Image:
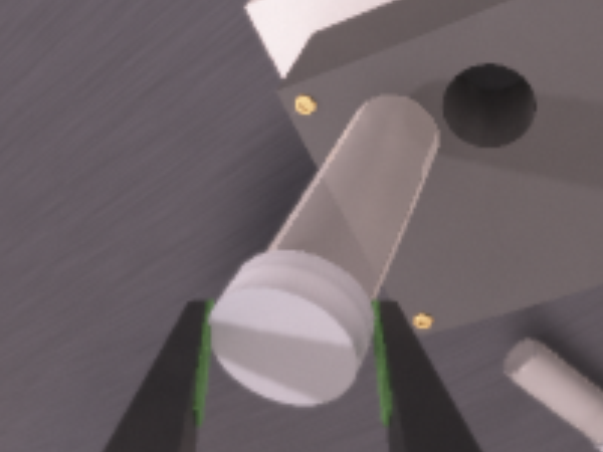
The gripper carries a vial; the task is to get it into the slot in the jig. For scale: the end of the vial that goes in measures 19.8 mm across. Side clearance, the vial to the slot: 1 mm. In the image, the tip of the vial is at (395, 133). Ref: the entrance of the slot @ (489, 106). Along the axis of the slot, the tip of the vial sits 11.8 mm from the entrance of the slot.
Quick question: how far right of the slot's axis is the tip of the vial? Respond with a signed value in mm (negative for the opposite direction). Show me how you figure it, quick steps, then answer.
Tip at (395, 133), slot at (489, 106)
Gap along the axis ≈ 11.8 mm
Pushed straight in, it lands at (402, 109)
Its miss has a component of 84.6 px left
Scale that way ≈ 4.31 px/mm
Offset = 84.6 / 4.31 = 19.6 mm
=> -19.6
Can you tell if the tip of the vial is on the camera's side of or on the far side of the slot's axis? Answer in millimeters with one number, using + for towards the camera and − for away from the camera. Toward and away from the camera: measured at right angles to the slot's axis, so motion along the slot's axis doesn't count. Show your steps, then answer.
Tip at (395, 133), slot at (489, 106)
Gap along the axis ≈ 11.8 mm
Pushed straight in, it lands at (402, 109)
Its miss has a component of 17.4 px away from the camera
Scale that way ≈ 3.85 px/mm
Offset = 17.4 / 3.85 = 4.5 mm
=> -4.5
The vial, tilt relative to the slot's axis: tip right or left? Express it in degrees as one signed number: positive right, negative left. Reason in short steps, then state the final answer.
Tip at (395, 133)
50 mm back along its center line: (327, 264)
If it were straight, that would be at (353, 270)
The difference has a component of 27.2 px left
At about 5.87 px/mm, that's 27.2 / 5.87 = 4.6 mm
Its tail end leans asin(4.6 / 50) = 5° that way, so its tip points right
=> 5
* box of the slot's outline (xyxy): [442, 63, 536, 148]
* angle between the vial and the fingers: 20°
